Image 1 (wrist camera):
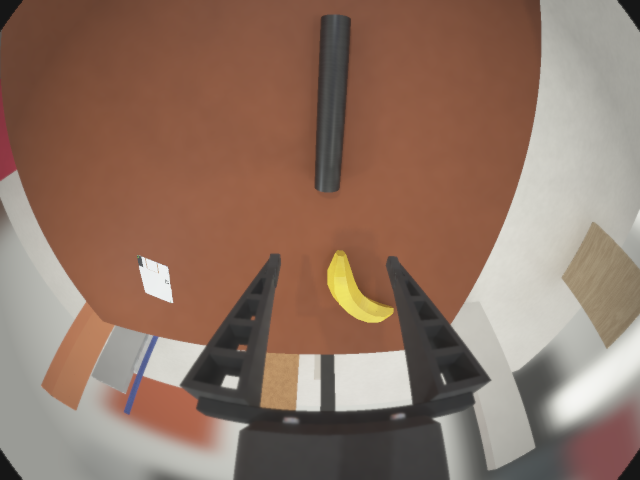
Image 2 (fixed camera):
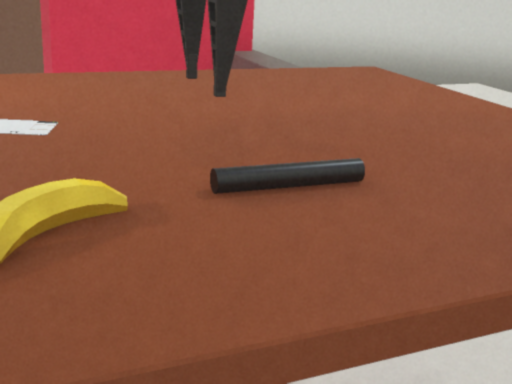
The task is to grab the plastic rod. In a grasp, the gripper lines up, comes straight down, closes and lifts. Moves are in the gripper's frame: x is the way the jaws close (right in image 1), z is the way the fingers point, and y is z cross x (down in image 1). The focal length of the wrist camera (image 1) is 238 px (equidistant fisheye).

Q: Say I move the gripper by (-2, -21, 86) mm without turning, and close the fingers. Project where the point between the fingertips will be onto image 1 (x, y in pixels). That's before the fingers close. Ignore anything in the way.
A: (329, 174)

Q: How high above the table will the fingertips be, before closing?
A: 4 mm

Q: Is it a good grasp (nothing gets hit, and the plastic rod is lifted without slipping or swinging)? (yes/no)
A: yes
